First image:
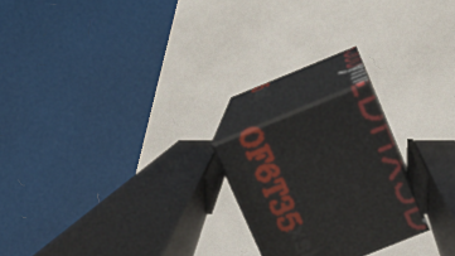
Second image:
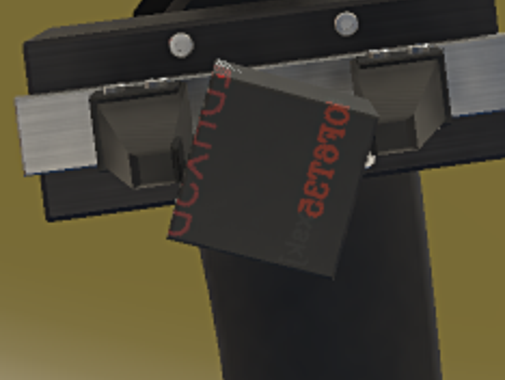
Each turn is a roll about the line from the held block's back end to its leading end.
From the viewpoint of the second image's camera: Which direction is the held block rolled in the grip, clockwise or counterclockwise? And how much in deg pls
23 deg clockwise
